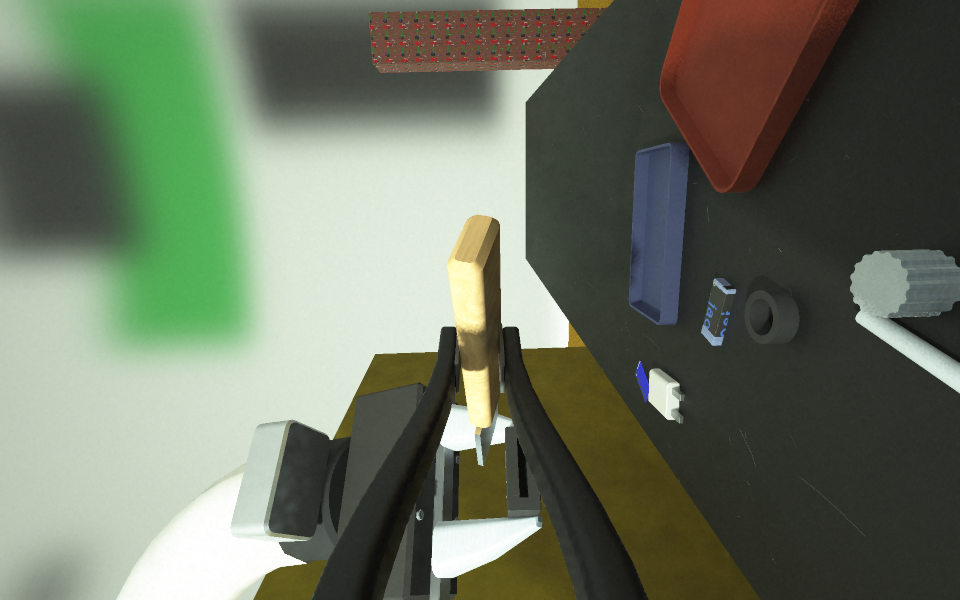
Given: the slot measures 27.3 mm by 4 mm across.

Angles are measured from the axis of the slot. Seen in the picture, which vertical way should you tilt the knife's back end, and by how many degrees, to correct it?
Down, 8°

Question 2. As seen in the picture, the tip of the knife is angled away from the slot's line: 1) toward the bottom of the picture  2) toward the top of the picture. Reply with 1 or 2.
1

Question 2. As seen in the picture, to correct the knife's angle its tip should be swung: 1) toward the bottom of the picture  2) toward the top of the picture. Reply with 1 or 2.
2

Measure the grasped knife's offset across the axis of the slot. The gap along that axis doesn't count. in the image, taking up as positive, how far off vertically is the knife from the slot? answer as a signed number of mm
+7.4 mm

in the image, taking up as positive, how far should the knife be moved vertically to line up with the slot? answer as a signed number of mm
-7.4 mm

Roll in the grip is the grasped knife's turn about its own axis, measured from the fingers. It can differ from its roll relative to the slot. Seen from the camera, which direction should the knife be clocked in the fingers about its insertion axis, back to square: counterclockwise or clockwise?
counterclockwise

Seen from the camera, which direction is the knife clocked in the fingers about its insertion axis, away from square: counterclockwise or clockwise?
clockwise

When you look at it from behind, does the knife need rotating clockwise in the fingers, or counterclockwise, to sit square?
counterclockwise

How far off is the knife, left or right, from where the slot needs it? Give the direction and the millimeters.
15.4 mm left

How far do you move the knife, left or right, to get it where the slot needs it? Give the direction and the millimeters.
15.4 mm right

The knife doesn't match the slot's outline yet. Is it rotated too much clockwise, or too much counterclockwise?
It's rotated too much clockwise.

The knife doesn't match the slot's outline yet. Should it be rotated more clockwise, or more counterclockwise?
It should be rotated more counterclockwise.
